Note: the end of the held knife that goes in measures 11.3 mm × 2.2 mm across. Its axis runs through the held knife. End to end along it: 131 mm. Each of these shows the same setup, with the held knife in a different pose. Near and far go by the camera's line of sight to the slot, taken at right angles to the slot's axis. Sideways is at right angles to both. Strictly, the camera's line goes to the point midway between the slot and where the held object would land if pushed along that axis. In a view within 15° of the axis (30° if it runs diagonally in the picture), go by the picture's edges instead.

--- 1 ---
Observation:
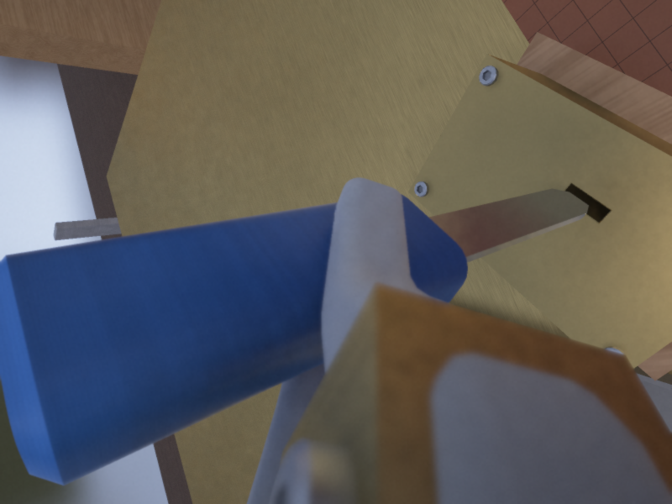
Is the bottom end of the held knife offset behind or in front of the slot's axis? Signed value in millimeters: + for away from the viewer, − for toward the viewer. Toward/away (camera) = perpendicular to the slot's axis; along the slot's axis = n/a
-1

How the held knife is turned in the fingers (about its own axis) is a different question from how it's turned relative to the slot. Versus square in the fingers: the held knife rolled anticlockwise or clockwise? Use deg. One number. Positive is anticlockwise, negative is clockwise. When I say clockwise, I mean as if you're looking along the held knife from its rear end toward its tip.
0

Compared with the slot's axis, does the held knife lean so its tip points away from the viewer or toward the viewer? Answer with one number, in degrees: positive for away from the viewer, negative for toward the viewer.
-3
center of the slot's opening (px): (584, 202)

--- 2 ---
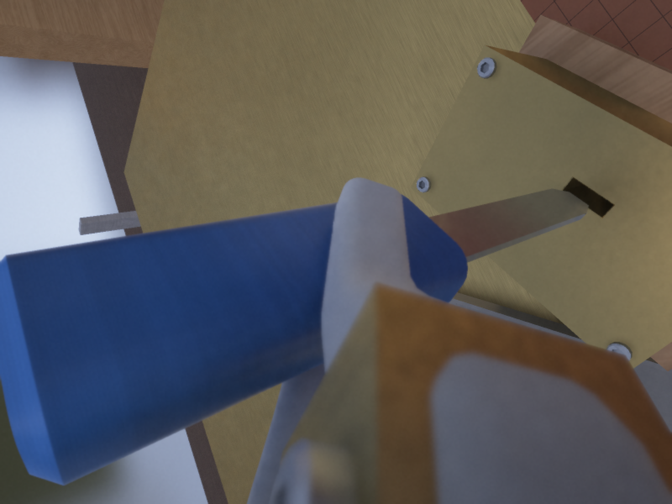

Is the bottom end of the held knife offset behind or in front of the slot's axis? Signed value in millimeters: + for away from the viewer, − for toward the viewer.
0

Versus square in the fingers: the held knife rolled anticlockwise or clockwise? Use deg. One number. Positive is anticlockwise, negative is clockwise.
0

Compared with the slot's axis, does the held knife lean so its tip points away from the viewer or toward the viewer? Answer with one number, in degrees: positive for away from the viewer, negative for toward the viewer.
0
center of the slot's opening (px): (586, 197)

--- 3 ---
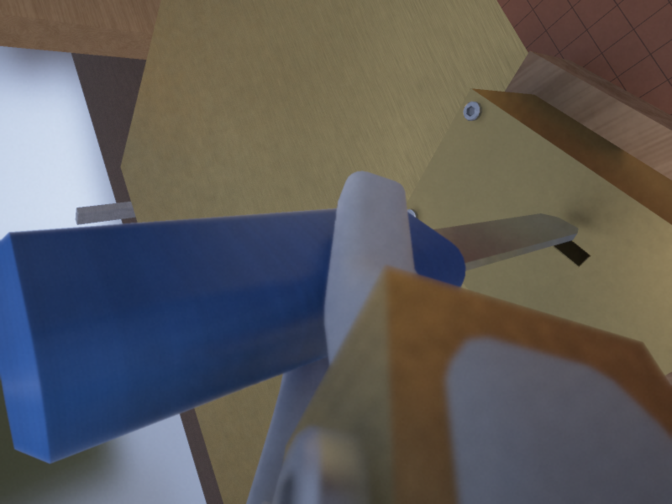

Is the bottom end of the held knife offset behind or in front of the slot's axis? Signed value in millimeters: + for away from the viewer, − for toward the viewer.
-5

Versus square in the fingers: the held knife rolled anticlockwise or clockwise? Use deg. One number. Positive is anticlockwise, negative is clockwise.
9

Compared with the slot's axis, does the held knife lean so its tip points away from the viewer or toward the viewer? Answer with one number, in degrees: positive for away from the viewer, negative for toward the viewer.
3
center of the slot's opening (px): (564, 245)

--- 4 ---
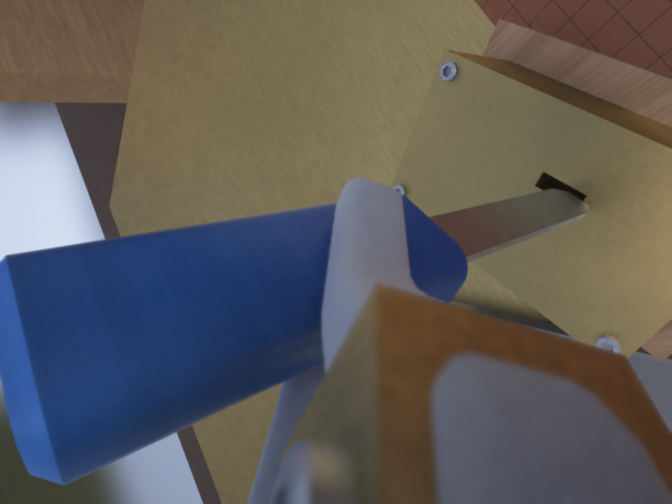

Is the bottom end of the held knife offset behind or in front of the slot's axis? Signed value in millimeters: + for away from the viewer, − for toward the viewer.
-4

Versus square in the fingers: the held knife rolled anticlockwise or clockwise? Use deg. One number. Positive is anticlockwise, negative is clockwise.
0

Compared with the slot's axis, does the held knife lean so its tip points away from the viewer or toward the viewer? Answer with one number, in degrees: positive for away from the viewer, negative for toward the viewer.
-1
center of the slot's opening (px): (559, 190)

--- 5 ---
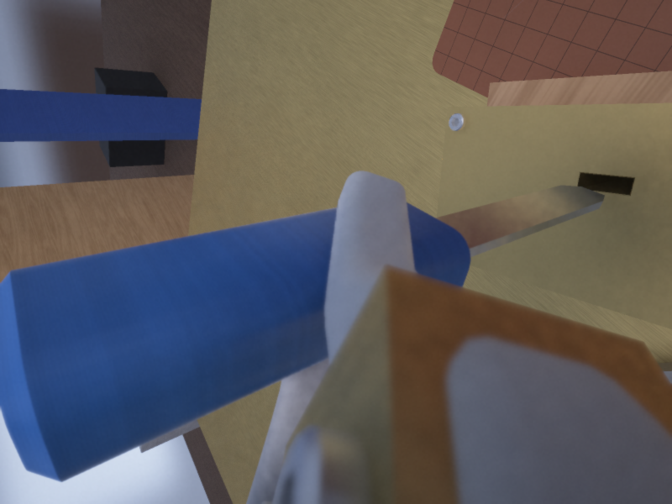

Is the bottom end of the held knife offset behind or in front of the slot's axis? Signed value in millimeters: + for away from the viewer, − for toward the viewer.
1

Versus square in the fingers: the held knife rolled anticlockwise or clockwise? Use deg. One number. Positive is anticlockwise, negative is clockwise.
14

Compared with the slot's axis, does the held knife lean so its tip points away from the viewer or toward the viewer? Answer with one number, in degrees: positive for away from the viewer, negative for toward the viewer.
-2
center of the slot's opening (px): (603, 183)

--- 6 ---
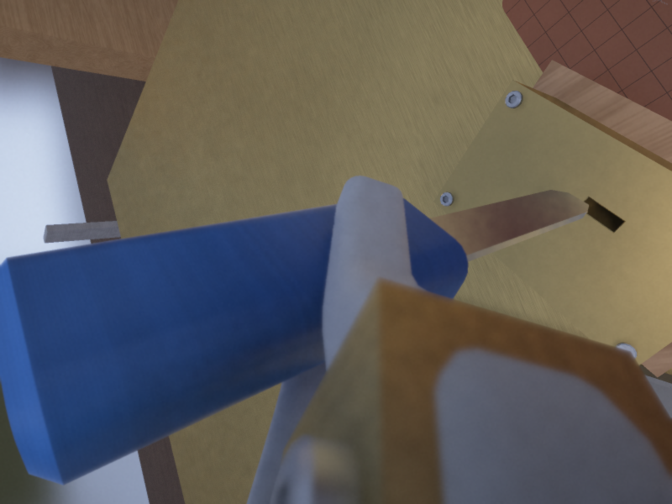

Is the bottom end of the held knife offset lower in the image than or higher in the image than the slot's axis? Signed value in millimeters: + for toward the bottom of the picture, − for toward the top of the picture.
-6

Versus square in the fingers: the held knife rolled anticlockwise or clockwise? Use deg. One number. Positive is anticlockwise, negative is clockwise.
4

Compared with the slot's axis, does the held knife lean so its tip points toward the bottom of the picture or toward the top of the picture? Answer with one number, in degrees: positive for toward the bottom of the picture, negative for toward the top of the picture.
-5
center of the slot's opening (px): (600, 214)

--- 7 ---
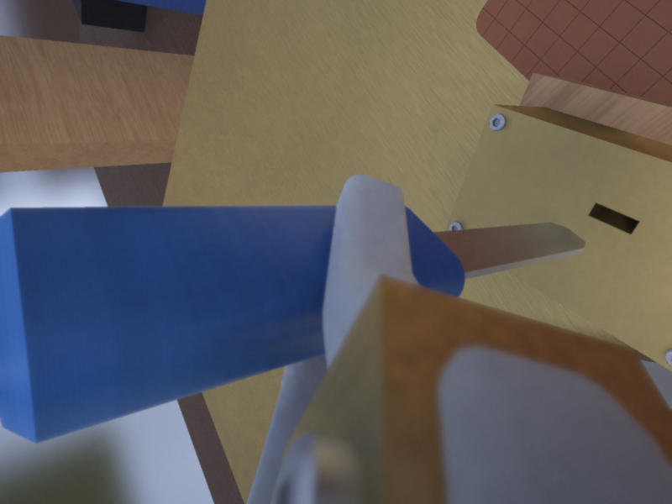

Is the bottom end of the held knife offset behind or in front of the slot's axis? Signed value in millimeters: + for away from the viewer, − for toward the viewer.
2

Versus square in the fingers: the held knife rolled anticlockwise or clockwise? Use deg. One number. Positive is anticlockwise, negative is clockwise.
1

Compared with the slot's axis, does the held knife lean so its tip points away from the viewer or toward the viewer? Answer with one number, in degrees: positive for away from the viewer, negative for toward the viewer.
3
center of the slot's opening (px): (612, 218)
